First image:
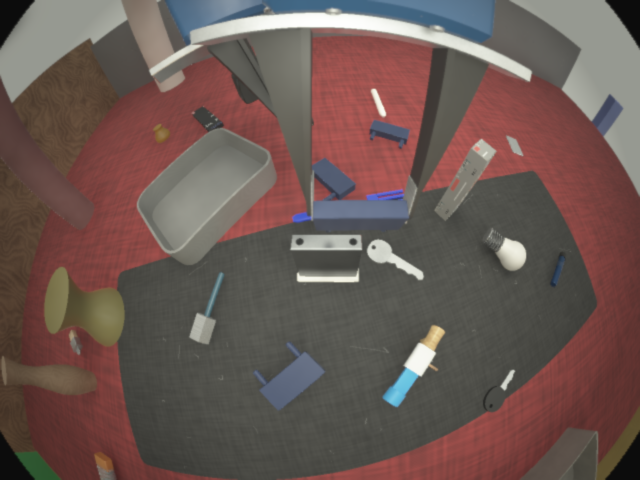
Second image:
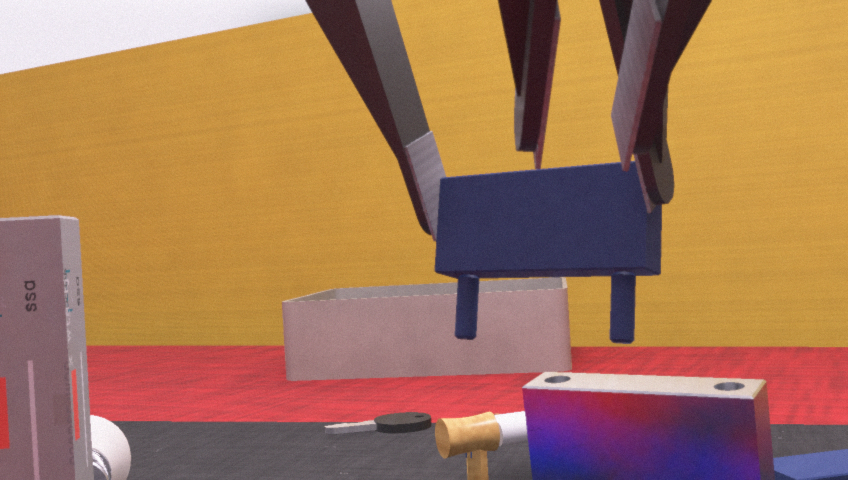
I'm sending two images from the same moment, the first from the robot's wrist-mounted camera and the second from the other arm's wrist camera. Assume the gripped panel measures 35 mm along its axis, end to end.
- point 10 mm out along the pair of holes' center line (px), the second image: x=633, y=332
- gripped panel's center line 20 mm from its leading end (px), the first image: x=358, y=218
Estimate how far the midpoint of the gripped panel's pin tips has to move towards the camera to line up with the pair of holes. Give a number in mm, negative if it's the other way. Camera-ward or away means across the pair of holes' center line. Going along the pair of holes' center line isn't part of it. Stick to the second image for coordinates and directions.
3.9
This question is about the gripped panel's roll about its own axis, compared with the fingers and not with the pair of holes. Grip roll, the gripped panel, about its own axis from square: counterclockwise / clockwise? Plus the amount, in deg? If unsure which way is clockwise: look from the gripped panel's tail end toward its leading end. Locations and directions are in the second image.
1° counterclockwise
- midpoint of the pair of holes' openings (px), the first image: x=326, y=241
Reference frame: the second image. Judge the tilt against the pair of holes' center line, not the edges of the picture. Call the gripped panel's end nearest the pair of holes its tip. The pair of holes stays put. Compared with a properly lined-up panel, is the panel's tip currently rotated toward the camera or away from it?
The tip is rotated 17° toward the camera.
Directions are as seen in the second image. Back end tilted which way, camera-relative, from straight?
Away from the camera.
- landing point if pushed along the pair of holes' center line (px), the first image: x=354, y=236
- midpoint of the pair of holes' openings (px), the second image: x=638, y=382
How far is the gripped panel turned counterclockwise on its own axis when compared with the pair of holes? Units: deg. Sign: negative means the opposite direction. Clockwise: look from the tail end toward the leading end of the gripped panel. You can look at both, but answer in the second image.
1
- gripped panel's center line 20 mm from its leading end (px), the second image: x=543, y=243
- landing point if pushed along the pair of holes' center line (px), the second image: x=544, y=384
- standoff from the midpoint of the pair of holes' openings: 9.0 mm
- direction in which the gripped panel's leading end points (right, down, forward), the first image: [0.07, 0.23, 0.97]
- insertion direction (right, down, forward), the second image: [0.12, 0.99, 0.10]
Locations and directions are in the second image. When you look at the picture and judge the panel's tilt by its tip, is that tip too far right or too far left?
The tip is too far left.
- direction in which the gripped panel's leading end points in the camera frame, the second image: [-0.06, 0.98, -0.17]
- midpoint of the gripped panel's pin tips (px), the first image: x=355, y=228
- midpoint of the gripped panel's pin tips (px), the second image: x=539, y=341
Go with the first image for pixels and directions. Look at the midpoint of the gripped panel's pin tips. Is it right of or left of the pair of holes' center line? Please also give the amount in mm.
18.3 mm right
